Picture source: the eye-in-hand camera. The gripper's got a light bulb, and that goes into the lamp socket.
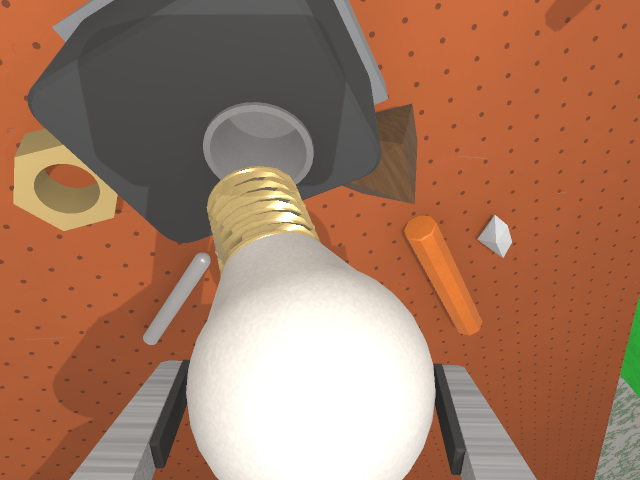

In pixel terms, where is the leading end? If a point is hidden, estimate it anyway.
[252, 200]
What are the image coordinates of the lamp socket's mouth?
[258, 153]
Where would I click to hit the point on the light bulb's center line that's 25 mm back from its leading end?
[274, 268]
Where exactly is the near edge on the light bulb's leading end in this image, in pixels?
[256, 166]
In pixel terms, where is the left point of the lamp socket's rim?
[210, 146]
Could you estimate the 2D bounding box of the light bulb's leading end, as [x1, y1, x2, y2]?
[209, 166, 293, 231]
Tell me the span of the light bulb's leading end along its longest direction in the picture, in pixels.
86
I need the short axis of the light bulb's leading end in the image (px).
63
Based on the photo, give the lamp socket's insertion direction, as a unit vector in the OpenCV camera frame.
[-0.01, -0.74, 0.68]
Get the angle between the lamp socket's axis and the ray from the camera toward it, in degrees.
37.8
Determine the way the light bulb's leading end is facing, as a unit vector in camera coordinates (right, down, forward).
[-0.30, -0.71, 0.64]
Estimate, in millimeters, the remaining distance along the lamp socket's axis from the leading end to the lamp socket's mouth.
11.3 mm
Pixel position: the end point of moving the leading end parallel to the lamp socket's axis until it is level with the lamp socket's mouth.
[256, 174]
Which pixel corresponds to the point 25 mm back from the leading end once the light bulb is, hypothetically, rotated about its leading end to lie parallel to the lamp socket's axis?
[243, 271]
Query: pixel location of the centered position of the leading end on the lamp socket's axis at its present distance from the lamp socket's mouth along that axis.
[255, 179]
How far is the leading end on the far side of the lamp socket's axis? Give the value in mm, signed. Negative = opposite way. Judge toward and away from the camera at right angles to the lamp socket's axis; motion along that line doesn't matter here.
7.7
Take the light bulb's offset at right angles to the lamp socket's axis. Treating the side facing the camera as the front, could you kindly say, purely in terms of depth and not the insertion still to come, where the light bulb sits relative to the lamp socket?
Behind it
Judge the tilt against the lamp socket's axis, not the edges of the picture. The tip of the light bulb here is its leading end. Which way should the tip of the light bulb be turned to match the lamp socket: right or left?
Right
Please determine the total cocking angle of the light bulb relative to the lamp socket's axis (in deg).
17.1
